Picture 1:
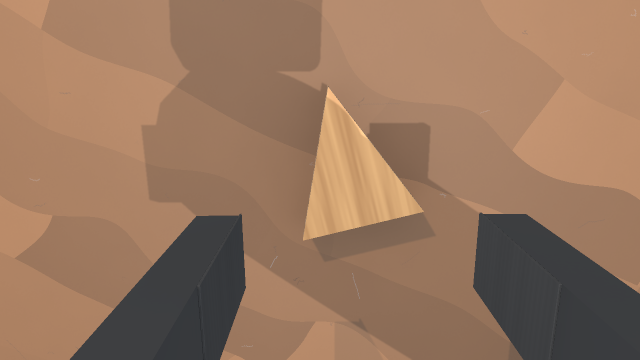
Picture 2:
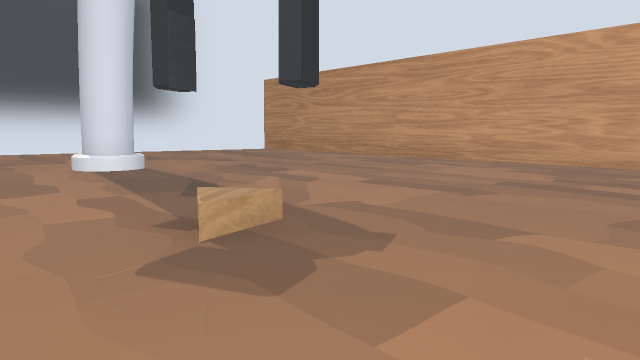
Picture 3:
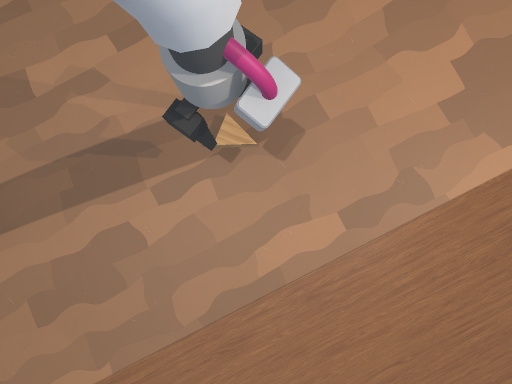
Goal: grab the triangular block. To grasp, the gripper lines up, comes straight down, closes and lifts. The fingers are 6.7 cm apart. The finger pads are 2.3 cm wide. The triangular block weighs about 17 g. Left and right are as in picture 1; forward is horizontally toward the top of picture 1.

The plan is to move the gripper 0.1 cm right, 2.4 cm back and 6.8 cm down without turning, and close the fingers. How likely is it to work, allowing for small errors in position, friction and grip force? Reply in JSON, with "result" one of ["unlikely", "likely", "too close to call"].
{"result": "too close to call"}
